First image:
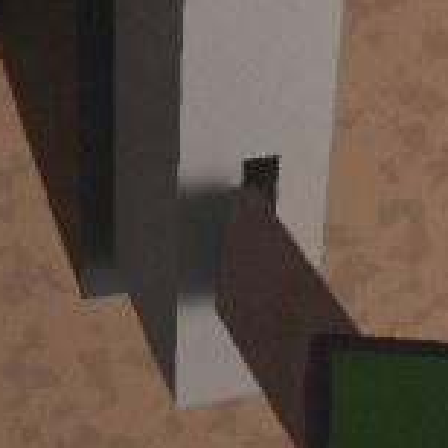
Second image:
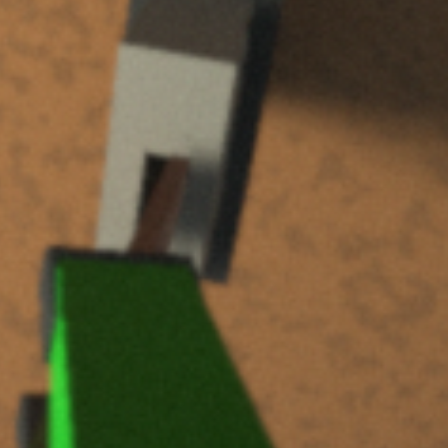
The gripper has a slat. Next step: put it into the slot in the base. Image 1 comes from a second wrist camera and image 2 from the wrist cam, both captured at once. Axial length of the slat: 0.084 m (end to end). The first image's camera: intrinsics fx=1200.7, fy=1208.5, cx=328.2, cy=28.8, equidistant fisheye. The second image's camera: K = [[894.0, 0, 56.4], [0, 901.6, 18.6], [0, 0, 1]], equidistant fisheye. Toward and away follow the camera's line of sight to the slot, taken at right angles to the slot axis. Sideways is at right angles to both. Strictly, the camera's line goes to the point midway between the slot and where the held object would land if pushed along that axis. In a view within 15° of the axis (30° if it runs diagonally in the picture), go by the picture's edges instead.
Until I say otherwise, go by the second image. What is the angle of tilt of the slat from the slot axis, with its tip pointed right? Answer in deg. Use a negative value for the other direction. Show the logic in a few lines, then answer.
Tip at (171, 201)
10 mm back along its center line: (158, 230)
If it were straight, that would be at (160, 231)
The difference has a component of 2.1 px left
At about 5.96 px/mm, that's 2.1 / 5.96 = 0.4 mm
Its tail end leans asin(0.4 / 10) = 2° that way, so its tip points right
Answer: 2
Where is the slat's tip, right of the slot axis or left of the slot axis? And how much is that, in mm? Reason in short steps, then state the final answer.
Tip at (171, 201), slot at (151, 202)
Gap along the axis ≈ 1.5 mm
Pushed straight in, it lands at (172, 196)
Its miss has a component of 17.8 px right
Scale that way ≈ 5.57 px/mm
Offset = 17.8 / 5.57 = 3.2 mm
Answer: 3.2 mm right
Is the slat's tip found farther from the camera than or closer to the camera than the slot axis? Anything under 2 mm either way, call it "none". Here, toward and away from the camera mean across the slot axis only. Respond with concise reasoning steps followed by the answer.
The second image: tip at (171, 201), slot at (151, 202)
The first image: tip at (234, 248), slot at (257, 224)
Let g be the gap along the axis, d the offset away from the second image's camera, and s the offset to the right in the second image
s ≈ 3.2 mm
In the second image it looks -1.5 mm out along the axis: 0.54 g + 0.84 d - 0.02 s = -1.5
In the first image it looks 1.1 mm out along the axis: 0.62 g - 0.61 d - 0.49 s = 1.1
Solving: g = 1.6 mm, d = -2.7 mm
Answer: closer
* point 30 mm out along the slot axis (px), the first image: (348, 369)
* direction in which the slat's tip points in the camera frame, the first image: [-0.41, -0.40, 0.82]
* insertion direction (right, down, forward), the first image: [-0.38, -0.40, 0.84]
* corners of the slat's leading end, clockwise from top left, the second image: (171, 153), (192, 158), (170, 246), (151, 241)
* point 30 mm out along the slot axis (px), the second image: (111, 302)
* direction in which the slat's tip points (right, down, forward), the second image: [0.32, -0.32, 0.89]
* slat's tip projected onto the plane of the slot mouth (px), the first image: (230, 242)
